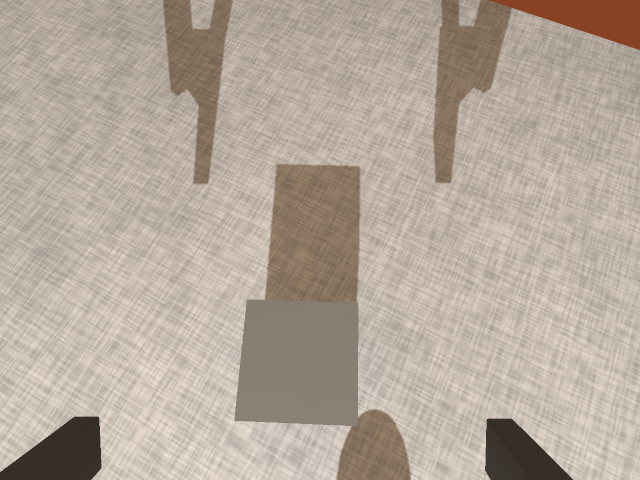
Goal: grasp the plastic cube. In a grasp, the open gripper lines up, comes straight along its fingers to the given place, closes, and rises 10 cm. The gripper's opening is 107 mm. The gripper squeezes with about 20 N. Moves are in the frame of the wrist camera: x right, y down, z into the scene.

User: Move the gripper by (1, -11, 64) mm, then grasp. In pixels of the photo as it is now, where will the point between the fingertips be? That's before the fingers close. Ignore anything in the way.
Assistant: (303, 344)

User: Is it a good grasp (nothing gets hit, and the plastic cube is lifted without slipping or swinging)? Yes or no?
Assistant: Yes

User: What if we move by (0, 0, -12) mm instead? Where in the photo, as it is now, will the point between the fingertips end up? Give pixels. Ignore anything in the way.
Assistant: (288, 471)

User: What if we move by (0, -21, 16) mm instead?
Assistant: (295, 351)

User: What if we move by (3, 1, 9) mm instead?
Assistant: (302, 432)
